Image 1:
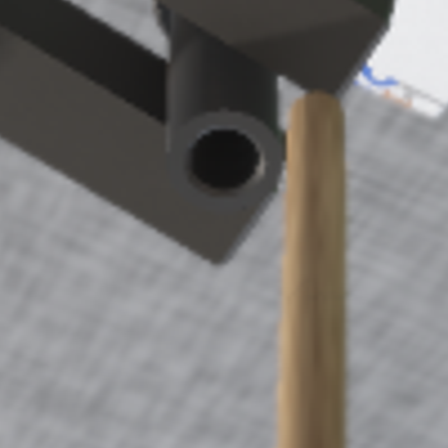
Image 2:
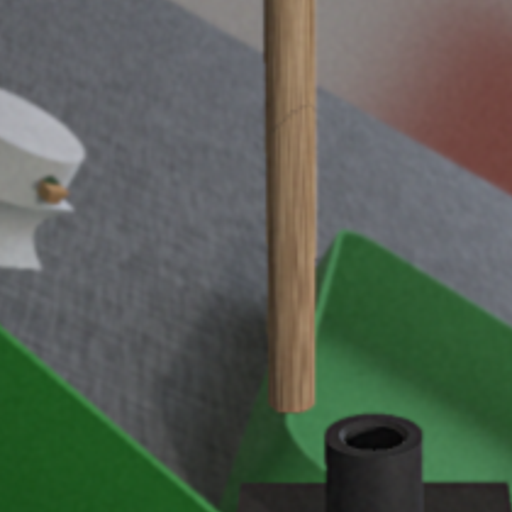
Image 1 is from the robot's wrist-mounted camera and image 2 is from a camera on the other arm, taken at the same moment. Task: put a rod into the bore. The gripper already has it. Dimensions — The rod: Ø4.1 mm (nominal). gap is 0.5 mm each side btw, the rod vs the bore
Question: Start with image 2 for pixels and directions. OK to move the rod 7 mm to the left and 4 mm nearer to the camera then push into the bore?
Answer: Not yet. That move goes the wrong way. Tilt the rod's back end 2° further from the camera, pivoting on its tip. Shift the rod 7 mm to the right and 4 mm nearer to the camera. Then slide it straight in.
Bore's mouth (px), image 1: (224, 162)
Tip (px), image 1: (317, 115)
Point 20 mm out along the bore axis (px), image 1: (226, 310)
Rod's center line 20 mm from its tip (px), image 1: (315, 262)
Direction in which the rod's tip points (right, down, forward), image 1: [0.03, -0.53, 0.85]
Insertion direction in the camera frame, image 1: [-0.01, -0.53, 0.85]
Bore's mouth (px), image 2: (373, 434)
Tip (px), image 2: (291, 404)
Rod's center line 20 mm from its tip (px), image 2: (290, 189)
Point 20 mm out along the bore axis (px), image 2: (371, 212)
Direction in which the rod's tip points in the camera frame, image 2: [-0.01, 0.92, 0.39]
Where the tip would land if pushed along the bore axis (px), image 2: (292, 417)
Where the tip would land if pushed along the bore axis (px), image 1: (316, 107)
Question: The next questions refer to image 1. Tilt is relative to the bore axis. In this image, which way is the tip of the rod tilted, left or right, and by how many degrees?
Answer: Right, 3 degrees
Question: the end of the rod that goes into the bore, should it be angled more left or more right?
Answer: left
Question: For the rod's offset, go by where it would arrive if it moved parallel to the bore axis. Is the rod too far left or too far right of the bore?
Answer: right
